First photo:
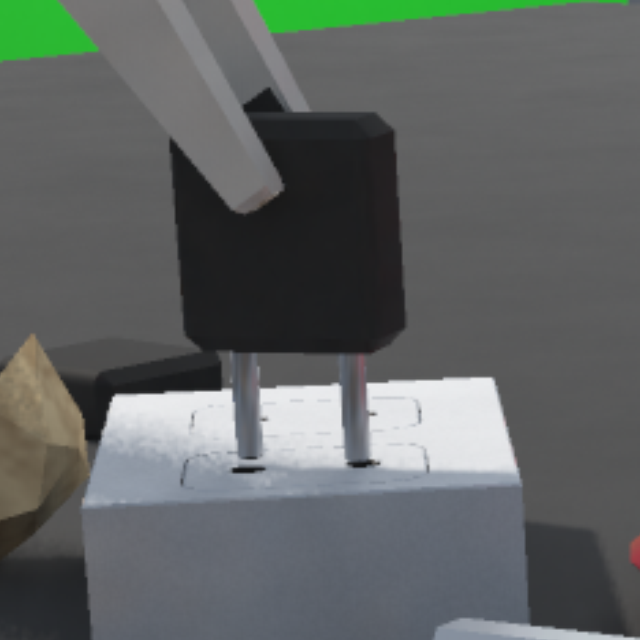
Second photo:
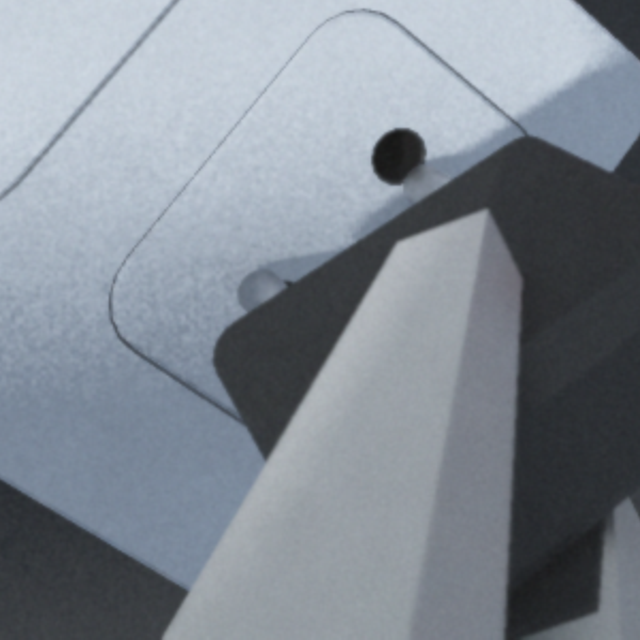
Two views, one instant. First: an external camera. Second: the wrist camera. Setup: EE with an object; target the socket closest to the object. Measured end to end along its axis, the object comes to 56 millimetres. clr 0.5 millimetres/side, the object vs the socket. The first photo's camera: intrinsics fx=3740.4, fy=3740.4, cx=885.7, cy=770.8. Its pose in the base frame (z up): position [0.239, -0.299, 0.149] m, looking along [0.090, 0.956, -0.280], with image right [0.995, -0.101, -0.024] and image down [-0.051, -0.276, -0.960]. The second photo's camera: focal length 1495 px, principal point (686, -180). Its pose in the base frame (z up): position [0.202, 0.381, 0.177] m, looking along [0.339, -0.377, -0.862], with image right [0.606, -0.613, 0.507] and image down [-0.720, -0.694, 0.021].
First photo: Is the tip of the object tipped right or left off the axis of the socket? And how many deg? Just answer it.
0 deg
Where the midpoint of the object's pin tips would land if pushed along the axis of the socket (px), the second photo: (338, 232)
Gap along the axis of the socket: 1.2 mm
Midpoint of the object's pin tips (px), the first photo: (304, 459)
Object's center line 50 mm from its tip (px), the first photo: (283, 154)
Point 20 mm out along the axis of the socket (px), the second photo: (407, 288)
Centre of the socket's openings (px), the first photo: (305, 466)
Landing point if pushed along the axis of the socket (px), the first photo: (304, 466)
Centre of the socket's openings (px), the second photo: (340, 231)
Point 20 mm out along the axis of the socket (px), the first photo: (297, 346)
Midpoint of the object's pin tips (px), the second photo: (342, 235)
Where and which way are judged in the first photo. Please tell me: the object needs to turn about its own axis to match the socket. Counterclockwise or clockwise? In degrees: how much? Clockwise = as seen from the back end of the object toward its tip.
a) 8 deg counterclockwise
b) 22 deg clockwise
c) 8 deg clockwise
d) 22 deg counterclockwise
d
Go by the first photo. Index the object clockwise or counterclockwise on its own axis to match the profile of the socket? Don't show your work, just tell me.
Counterclockwise
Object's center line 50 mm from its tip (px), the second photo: (550, 411)
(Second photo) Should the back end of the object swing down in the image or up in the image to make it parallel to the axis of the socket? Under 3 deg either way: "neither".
neither
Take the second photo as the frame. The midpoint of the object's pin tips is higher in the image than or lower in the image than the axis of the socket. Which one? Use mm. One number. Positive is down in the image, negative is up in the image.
0.0
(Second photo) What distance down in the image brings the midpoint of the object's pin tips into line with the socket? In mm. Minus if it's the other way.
0.0
